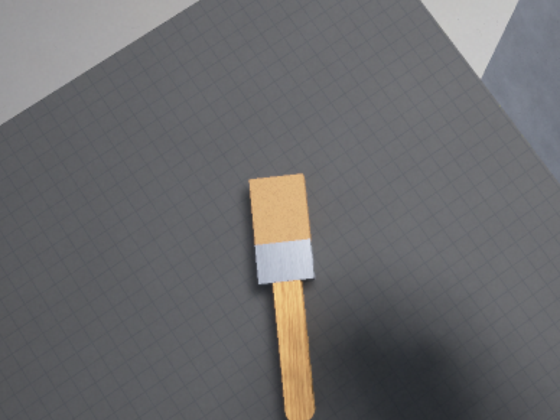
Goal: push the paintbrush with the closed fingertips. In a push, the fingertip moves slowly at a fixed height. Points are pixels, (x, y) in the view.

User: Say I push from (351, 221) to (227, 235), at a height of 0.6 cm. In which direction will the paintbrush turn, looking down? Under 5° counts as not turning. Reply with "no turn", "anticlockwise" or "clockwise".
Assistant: anticlockwise

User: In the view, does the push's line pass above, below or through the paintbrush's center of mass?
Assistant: Above it

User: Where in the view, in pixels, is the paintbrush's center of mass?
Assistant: (287, 279)

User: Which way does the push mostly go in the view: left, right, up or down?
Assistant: left
